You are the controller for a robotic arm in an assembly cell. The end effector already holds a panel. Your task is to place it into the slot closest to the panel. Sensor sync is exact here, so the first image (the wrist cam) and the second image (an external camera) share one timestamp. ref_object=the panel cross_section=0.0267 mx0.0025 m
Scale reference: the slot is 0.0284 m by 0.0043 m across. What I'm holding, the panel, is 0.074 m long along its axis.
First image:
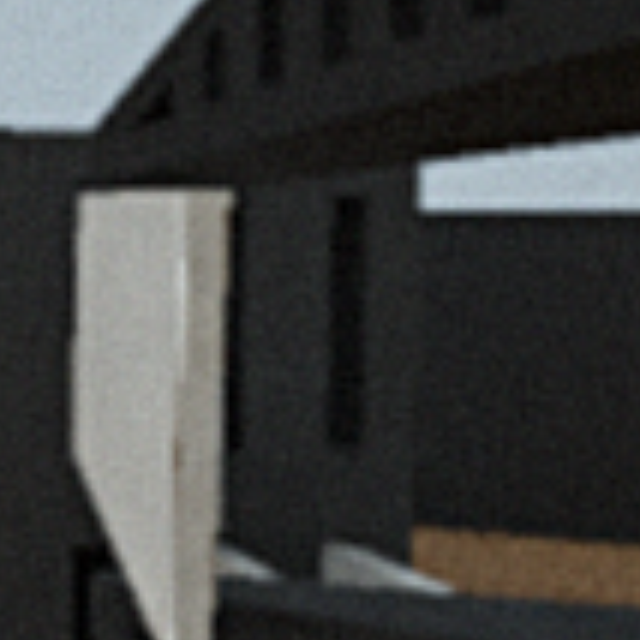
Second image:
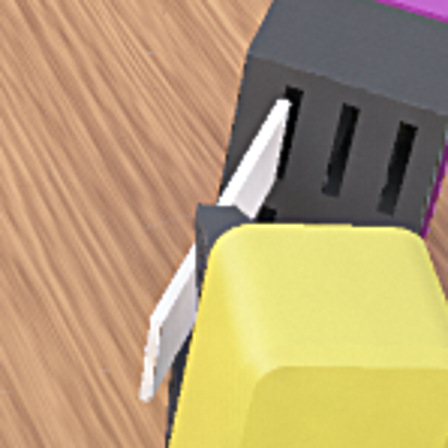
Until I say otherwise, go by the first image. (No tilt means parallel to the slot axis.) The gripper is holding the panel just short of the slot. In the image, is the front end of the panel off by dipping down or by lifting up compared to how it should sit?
up
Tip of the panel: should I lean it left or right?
Left.
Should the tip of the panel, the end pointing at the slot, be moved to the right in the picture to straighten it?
No
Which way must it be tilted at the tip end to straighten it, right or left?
left
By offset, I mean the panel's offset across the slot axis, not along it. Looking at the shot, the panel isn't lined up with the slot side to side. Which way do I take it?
Right
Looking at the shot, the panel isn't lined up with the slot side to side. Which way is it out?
Left
